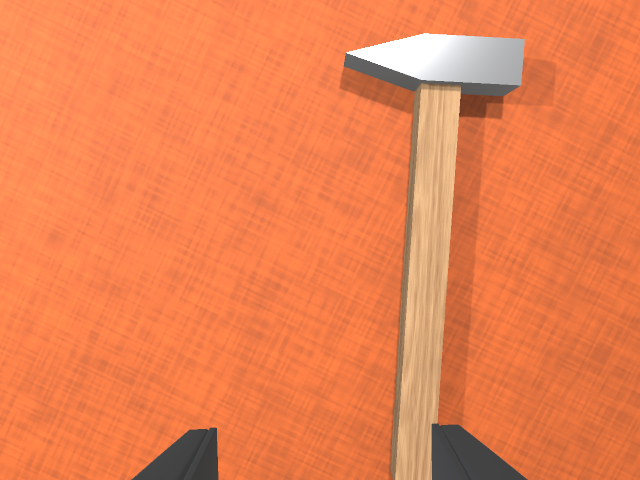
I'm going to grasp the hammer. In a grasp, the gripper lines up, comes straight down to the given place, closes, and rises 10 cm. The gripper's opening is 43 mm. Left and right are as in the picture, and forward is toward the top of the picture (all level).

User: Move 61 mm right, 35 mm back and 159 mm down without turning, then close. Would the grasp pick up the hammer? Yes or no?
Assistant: No
